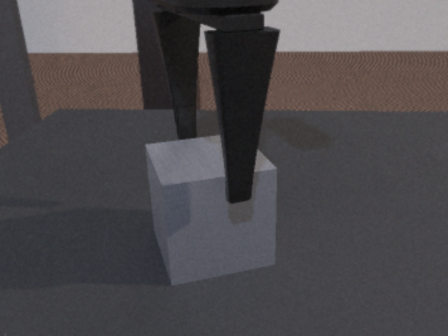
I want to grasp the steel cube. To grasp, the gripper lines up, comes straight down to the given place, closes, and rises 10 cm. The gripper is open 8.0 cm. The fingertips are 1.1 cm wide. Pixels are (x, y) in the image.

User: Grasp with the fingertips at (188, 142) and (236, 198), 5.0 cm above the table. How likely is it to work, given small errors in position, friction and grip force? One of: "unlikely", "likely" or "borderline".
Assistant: borderline
